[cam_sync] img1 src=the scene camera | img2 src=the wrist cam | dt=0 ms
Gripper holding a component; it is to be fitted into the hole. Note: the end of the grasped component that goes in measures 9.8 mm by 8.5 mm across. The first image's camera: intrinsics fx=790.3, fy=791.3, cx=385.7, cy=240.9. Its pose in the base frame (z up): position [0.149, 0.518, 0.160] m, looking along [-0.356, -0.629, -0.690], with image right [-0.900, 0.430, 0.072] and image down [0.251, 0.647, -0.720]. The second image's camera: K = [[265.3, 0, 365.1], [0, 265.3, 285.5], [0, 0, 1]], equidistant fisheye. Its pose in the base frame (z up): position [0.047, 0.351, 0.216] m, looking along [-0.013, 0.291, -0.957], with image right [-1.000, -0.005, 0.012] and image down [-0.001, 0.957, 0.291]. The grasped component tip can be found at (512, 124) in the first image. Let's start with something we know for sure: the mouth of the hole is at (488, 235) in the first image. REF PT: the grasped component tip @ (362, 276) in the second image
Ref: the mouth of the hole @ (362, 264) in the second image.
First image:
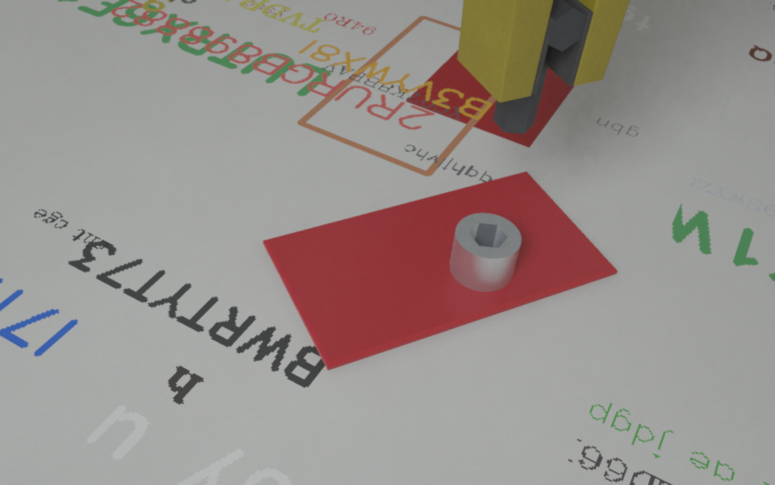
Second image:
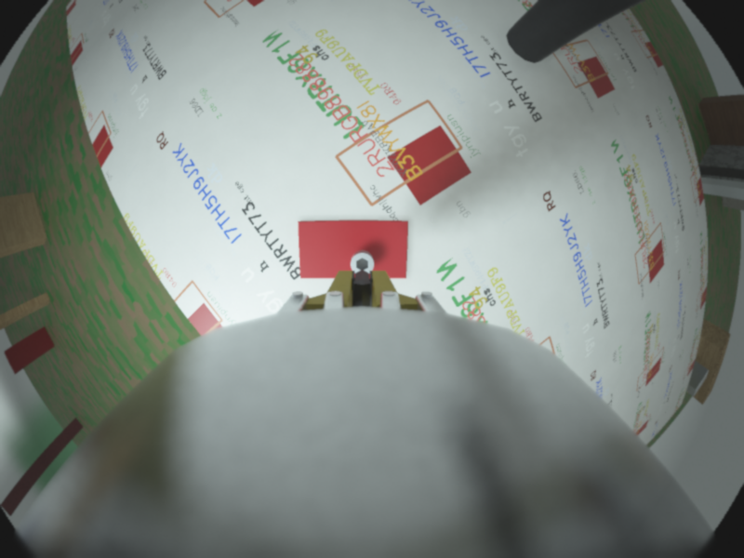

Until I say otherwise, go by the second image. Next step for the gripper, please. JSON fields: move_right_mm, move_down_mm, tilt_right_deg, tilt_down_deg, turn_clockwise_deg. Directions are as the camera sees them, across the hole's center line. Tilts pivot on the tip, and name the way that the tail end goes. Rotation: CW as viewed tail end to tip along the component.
{"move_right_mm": 0.1, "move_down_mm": 0.0, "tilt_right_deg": 0, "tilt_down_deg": 0, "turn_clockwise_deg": 0}
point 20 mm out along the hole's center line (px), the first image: (501, 177)
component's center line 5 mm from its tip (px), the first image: (516, 106)
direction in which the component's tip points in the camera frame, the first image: [-0.07, 0.72, 0.69]
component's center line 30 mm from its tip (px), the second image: (362, 290)
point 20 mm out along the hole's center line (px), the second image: (362, 270)
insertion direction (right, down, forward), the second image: [-0.01, -0.29, 0.96]
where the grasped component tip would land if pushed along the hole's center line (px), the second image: (362, 264)
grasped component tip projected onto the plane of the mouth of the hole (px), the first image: (488, 235)
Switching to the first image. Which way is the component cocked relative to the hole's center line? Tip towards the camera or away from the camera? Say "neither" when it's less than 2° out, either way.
neither
